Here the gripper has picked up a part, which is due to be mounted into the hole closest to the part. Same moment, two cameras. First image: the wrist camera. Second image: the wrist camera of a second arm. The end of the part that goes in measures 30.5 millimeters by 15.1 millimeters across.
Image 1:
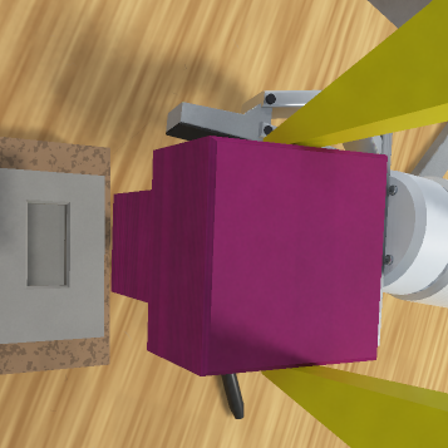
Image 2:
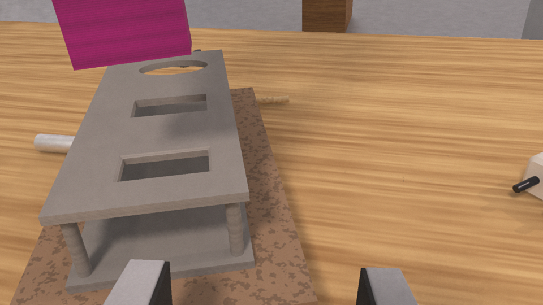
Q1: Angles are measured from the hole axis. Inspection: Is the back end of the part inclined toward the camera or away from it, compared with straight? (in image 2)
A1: The back end is inclined 4° away from the camera.
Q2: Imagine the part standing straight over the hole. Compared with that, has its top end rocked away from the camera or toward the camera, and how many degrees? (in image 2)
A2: Away from the camera, 4 degrees.
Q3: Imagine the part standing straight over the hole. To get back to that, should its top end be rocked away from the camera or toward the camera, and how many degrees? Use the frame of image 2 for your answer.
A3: Toward the camera, 4 degrees.
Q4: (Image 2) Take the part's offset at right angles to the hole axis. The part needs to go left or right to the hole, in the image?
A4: Right
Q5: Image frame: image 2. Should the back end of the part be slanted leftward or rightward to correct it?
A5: It should be slanted rightward.
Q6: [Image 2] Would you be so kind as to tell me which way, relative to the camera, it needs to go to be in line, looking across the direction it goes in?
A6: Away from the camera
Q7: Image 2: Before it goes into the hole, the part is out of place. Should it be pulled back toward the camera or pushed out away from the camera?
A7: Pushed out
